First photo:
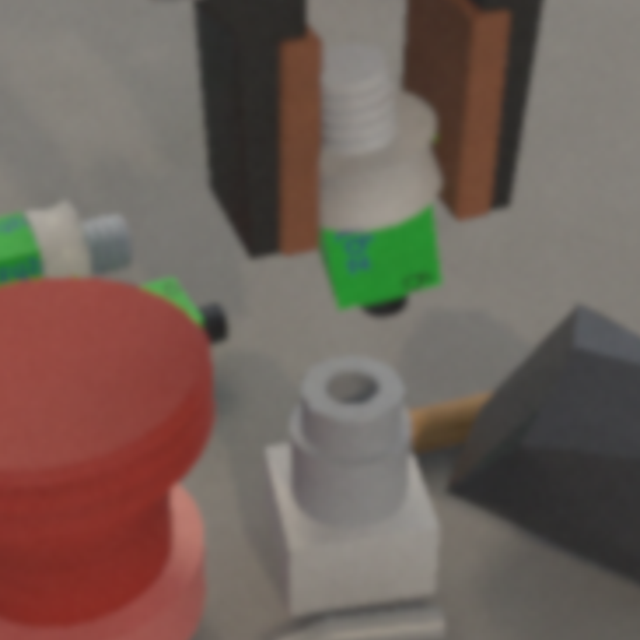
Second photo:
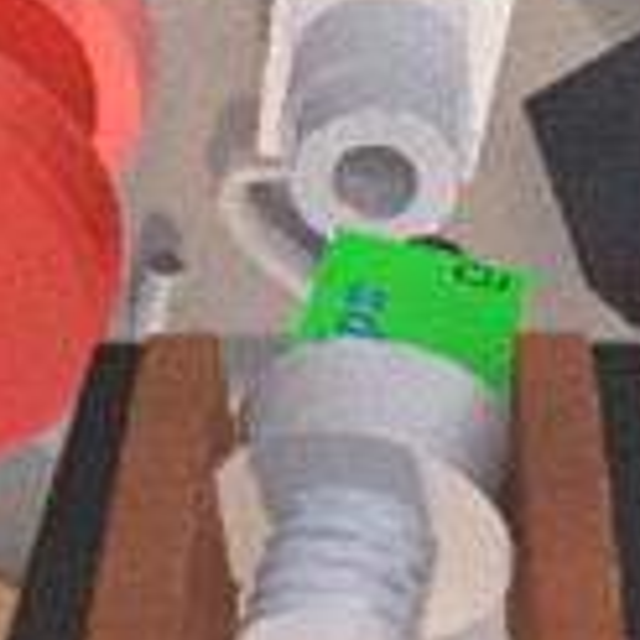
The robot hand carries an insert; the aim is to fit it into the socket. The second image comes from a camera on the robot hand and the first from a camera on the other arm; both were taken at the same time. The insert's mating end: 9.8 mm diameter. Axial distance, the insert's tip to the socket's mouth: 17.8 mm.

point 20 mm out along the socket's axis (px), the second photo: (368, 288)
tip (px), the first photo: (384, 301)
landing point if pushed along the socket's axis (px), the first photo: (381, 376)

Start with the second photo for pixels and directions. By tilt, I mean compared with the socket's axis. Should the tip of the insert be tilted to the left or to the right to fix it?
The tip should be tilted to the left.
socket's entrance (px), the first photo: (351, 386)
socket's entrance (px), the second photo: (374, 183)
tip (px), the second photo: (431, 270)
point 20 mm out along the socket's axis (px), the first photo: (353, 301)
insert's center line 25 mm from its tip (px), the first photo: (367, 194)
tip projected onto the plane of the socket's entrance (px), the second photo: (430, 177)
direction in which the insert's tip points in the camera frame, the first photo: [0.12, 0.80, 0.58]

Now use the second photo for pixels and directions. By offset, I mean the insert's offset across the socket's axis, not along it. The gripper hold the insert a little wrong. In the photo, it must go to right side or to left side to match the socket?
Left side

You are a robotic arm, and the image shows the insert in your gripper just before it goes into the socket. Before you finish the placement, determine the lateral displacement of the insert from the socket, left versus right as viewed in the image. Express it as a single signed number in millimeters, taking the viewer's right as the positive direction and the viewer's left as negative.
+6.6 mm
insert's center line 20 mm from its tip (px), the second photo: (395, 398)

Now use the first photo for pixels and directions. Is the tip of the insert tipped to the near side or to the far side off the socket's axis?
far side

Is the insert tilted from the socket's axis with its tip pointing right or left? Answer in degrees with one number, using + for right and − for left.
9

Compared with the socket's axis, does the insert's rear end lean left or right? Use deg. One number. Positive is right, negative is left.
-9
